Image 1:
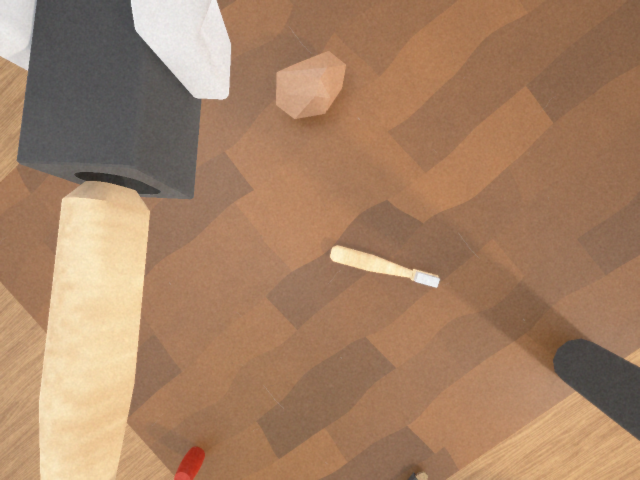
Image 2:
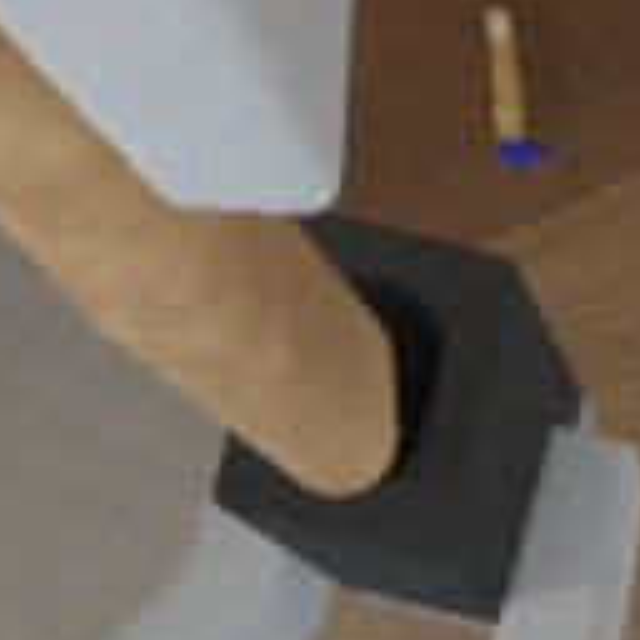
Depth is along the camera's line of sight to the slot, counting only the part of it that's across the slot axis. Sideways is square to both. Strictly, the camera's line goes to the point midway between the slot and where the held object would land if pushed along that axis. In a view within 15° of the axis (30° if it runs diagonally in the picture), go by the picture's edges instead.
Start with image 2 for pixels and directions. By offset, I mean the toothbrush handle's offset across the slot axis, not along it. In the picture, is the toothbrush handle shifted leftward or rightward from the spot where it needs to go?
It's shifted leftward.
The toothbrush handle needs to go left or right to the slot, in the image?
Right
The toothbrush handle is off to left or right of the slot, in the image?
Left
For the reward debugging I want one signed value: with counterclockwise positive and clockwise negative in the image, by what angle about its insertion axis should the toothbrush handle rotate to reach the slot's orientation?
-18.0°
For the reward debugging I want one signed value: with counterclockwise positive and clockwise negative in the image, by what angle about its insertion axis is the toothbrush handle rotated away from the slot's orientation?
18.0°
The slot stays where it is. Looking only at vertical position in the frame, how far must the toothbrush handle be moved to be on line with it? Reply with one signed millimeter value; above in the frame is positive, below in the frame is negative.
+3.2 mm
